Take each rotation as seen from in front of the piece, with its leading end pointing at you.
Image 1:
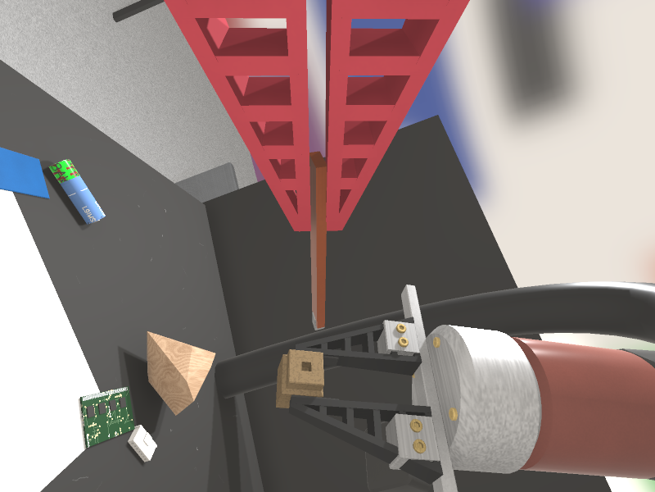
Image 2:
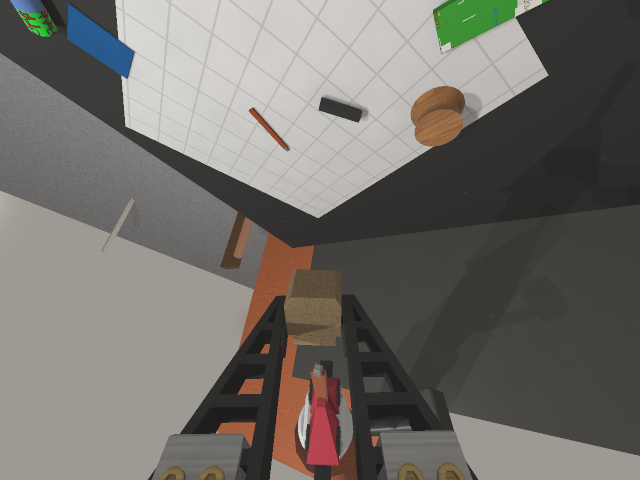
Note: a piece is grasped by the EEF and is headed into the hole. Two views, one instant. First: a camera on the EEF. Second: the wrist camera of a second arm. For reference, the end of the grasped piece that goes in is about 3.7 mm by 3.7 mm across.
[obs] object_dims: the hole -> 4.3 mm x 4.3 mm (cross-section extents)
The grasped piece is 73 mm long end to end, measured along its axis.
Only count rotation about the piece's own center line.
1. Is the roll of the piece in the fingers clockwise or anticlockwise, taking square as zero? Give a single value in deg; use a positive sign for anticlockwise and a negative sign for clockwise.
-14

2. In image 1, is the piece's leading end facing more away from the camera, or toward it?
away

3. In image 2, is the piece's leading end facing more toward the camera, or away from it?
toward
